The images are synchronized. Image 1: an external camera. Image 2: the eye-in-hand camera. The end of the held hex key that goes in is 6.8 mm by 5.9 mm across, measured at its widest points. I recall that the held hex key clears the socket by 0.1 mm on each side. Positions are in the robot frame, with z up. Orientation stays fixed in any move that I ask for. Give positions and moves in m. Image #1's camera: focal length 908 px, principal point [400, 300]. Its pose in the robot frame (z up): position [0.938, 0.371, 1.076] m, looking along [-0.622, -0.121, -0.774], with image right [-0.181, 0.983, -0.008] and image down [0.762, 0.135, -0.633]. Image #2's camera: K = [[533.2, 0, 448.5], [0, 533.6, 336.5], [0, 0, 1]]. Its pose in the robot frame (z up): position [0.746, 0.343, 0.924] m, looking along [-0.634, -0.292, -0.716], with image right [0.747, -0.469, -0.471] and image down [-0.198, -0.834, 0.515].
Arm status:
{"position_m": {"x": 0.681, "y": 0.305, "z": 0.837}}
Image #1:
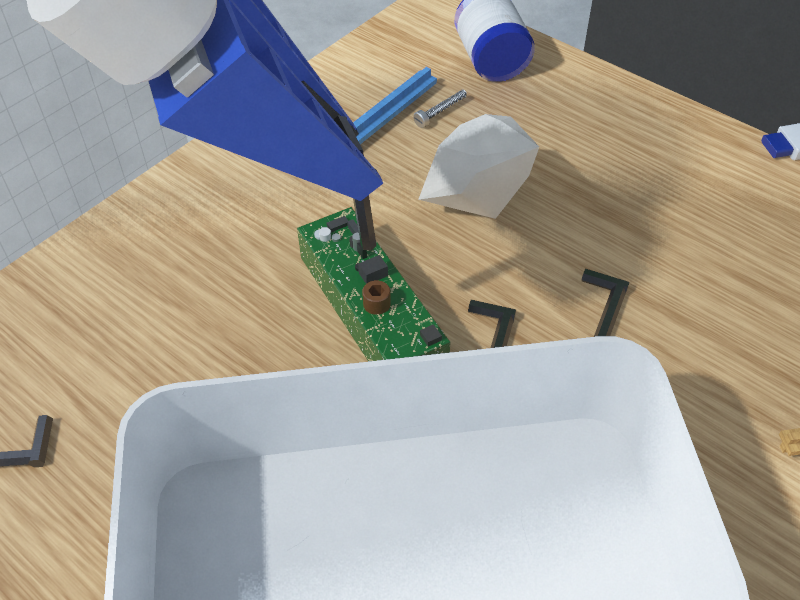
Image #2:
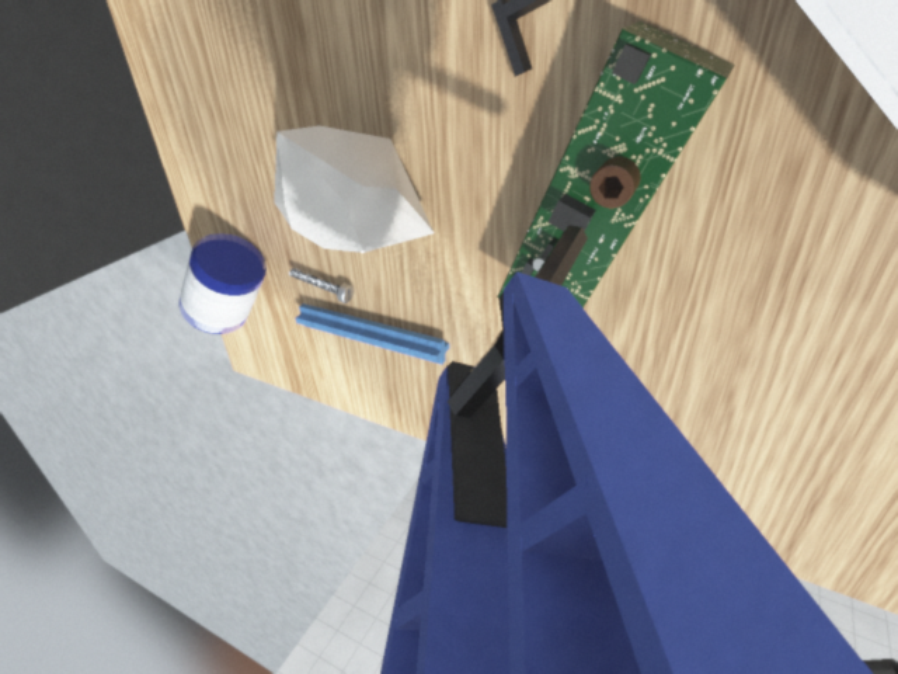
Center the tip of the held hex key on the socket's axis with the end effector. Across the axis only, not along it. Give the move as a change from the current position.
{"x": 0.005, "y": 0.004, "z": 0.000}
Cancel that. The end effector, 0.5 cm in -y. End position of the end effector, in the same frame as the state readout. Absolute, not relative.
{"x": 0.681, "y": 0.300, "z": 0.837}
